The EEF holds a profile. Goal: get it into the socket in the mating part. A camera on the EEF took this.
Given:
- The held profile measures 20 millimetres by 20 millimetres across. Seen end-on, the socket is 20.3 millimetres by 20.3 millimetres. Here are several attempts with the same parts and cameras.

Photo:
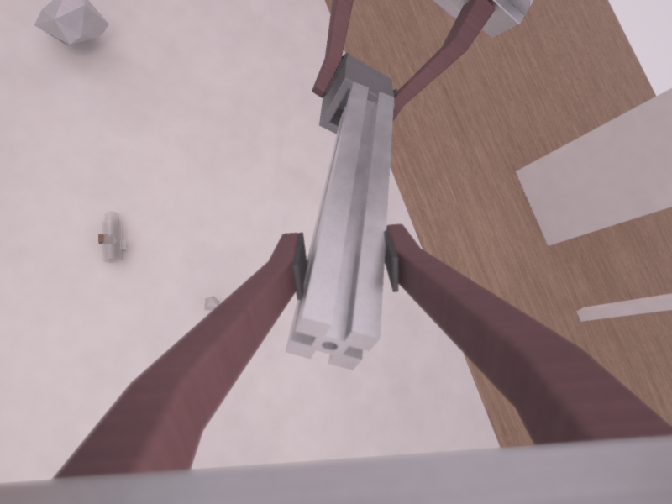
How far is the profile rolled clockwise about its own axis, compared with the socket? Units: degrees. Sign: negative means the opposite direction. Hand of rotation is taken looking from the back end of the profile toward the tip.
-10
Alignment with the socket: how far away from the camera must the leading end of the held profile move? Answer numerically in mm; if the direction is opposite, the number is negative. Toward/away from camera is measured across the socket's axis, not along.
9.7
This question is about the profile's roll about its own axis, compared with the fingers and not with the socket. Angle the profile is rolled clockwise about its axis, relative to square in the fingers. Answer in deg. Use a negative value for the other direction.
22

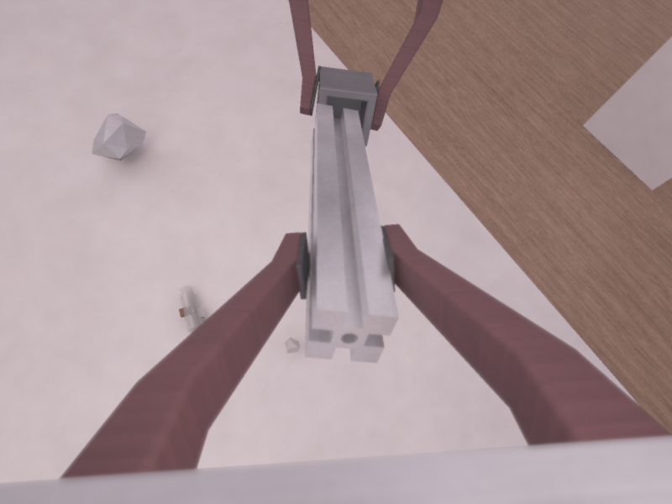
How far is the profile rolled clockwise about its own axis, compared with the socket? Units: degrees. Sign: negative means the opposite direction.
4
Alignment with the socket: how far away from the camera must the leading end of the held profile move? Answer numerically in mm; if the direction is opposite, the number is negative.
1.5
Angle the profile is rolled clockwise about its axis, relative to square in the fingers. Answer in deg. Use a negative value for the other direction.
16

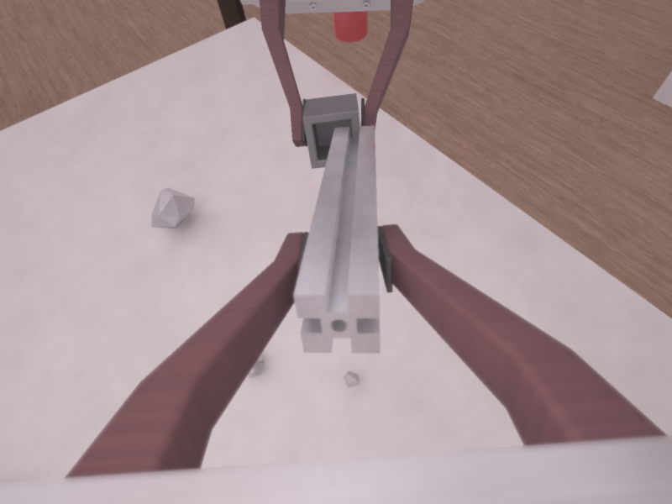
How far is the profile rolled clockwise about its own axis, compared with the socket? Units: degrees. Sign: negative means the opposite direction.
2
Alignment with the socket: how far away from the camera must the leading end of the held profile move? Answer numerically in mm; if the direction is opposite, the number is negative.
0.0
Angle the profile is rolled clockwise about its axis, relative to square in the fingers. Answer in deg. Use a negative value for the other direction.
0

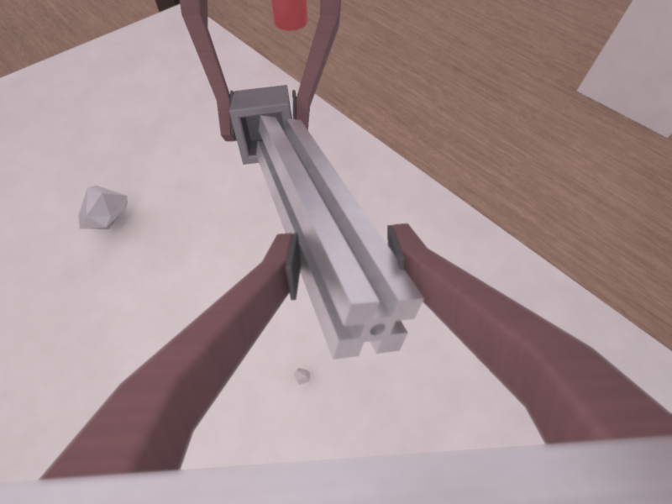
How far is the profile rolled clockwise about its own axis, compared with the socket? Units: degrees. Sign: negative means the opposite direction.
17
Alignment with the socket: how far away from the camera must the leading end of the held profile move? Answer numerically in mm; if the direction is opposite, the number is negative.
1.6
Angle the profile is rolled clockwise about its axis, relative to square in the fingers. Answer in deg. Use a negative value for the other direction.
18

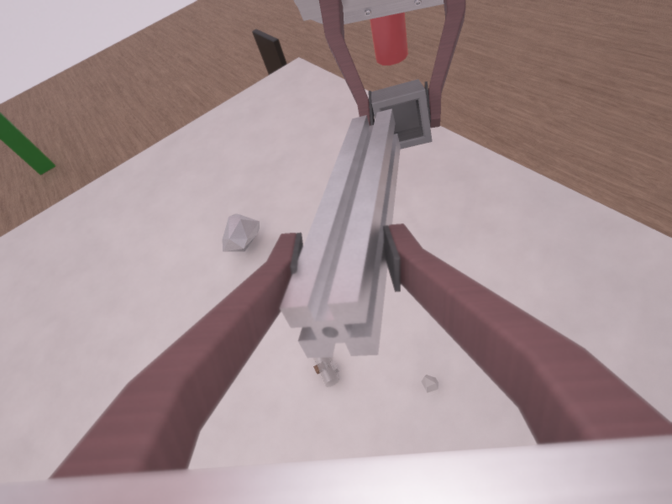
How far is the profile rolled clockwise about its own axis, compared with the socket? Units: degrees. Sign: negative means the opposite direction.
-2
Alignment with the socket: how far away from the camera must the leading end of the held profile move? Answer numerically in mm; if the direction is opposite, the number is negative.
5.6
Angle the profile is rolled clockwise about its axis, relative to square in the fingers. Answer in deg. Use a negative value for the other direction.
-13

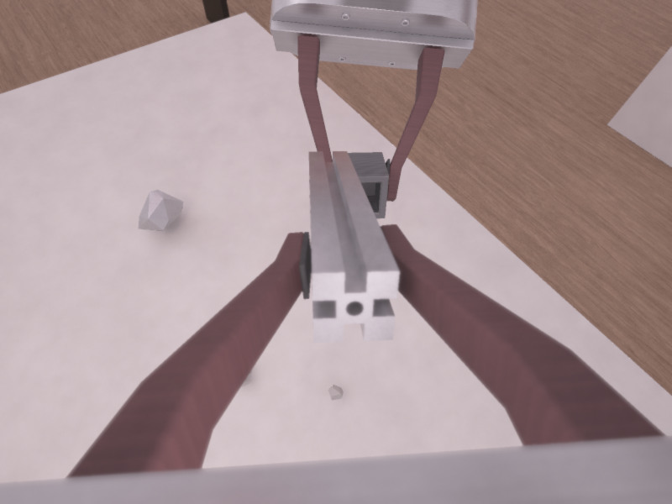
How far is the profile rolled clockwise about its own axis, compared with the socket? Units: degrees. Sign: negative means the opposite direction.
2
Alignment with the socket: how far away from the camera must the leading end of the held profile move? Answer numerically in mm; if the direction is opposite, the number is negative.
23.7
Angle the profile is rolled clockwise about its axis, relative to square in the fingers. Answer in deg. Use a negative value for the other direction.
5

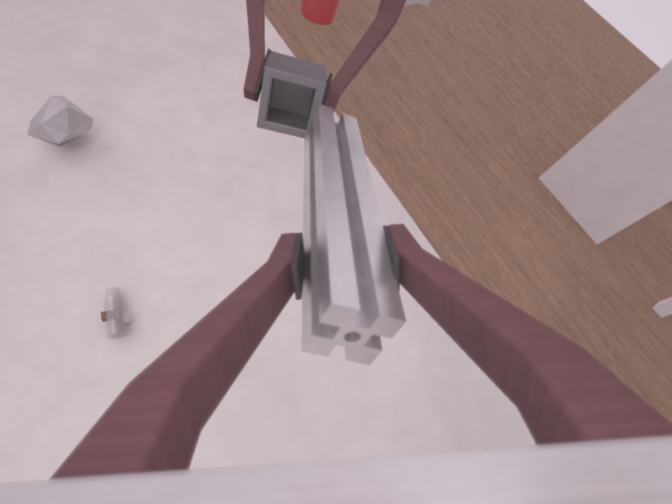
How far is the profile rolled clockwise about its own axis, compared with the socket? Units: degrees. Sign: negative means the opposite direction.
8
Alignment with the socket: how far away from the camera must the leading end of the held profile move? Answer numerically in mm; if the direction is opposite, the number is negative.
-9.9
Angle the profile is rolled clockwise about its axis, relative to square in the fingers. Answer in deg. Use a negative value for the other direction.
28

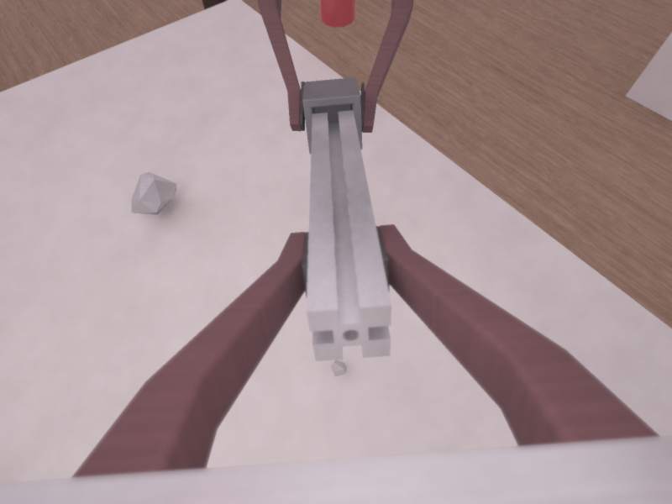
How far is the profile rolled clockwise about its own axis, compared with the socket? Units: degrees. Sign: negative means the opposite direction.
0
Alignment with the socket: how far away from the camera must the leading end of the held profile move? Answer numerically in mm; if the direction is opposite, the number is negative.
0.0
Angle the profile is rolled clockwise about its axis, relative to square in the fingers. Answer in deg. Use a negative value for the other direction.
0
